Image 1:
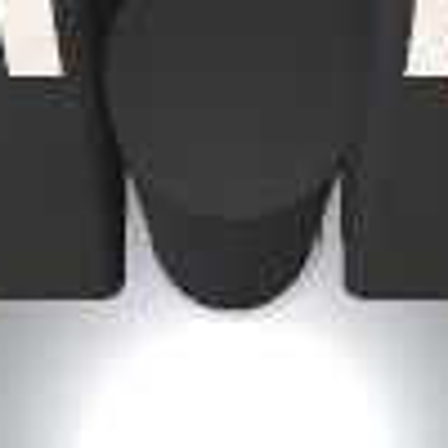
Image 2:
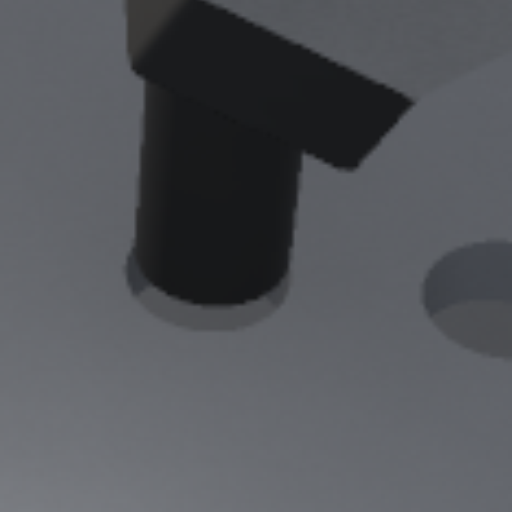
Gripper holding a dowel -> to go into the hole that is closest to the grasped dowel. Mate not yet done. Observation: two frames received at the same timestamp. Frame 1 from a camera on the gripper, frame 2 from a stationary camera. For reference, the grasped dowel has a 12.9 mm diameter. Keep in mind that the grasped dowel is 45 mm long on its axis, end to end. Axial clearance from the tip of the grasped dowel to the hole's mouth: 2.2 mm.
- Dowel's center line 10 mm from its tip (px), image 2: (220, 159)
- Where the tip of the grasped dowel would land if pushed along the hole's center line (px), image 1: (233, 228)
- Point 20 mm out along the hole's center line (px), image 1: (236, 184)
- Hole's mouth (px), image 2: (208, 272)
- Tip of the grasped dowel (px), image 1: (233, 224)
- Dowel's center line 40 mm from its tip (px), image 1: (234, 103)
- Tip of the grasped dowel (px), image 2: (212, 251)
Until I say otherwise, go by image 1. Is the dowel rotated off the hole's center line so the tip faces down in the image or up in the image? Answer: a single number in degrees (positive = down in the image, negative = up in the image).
0
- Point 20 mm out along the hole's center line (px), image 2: (225, 86)
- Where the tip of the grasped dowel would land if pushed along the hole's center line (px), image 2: (210, 270)
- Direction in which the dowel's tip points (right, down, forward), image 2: [-0.03, 0.65, 0.76]
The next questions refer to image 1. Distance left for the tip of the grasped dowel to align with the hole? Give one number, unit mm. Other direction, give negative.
-0.2
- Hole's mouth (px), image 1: (236, 231)
